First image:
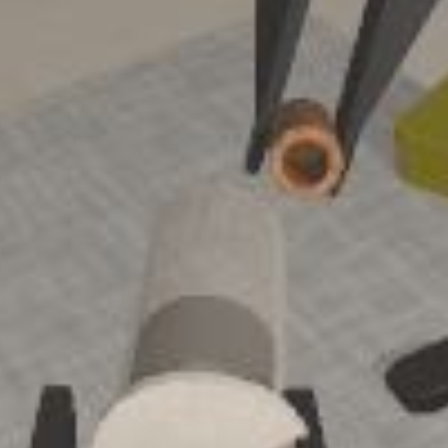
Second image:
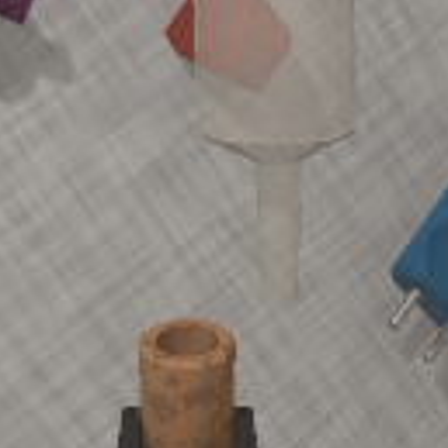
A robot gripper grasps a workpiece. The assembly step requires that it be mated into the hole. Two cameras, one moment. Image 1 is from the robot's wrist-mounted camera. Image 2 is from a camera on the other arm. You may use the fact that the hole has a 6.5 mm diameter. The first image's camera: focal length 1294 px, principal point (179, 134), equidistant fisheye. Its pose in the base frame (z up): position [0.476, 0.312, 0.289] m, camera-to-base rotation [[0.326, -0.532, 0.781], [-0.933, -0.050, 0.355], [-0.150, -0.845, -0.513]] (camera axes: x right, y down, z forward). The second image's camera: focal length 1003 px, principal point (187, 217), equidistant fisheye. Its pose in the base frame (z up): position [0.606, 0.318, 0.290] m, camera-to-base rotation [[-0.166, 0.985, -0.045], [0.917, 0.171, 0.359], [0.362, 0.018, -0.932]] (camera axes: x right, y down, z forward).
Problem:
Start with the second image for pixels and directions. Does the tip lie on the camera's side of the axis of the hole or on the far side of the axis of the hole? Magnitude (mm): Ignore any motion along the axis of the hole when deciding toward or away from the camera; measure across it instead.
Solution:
5.7 mm to the far side
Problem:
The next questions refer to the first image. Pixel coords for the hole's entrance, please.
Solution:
(305, 163)
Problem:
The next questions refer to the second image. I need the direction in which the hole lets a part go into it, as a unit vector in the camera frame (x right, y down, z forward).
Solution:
[0.00, 0.92, 0.40]
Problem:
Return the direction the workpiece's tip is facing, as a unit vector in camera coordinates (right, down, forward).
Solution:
[0.04, 0.98, 0.22]
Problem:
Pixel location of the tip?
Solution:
(280, 299)
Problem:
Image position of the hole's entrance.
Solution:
(187, 340)
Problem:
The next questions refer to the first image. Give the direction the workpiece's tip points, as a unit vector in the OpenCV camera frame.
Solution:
[0.07, -0.37, 0.92]
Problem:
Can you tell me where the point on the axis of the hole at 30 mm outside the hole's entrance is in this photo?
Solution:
(315, 219)
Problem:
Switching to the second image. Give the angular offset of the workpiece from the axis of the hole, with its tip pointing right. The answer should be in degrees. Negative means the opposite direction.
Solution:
+2.6
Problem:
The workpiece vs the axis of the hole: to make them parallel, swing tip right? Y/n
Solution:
No
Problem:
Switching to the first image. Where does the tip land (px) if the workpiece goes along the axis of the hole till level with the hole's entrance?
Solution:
(224, 180)
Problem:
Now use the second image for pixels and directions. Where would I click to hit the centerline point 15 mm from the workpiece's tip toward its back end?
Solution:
(278, 161)
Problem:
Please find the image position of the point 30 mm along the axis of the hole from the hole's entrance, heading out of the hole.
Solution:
(186, 56)
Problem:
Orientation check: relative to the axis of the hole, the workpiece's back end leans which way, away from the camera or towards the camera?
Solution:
Away
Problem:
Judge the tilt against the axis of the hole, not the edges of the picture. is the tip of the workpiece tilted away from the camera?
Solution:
no
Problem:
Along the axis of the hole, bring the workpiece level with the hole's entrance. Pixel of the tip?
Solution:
(279, 315)
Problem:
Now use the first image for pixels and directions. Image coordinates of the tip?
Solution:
(223, 184)
